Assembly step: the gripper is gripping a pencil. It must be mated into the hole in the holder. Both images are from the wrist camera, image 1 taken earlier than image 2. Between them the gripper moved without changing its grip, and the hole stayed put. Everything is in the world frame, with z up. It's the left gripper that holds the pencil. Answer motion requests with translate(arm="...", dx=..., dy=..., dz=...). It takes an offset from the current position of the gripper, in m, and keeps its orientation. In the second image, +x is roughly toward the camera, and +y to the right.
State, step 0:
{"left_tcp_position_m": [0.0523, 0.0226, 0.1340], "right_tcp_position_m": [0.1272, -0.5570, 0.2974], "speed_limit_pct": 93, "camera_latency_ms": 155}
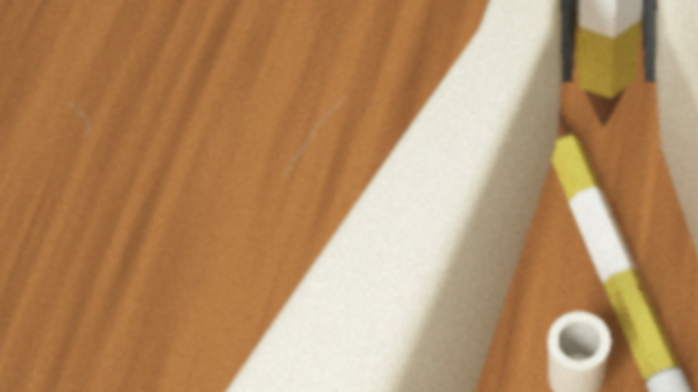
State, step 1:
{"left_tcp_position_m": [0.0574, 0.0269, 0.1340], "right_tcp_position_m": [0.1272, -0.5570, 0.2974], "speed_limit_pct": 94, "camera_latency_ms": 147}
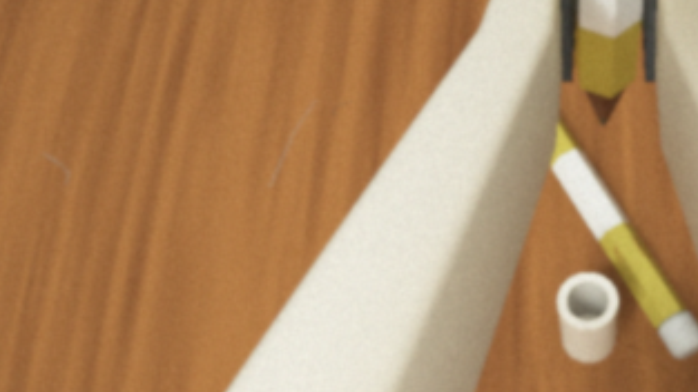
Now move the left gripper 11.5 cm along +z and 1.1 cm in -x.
translate(arm="left", dx=-0.0110, dy=0.0000, dz=0.1150)
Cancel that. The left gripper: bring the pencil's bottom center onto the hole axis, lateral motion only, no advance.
translate(arm="left", dx=0.0024, dy=-0.0032, dz=0.0000)
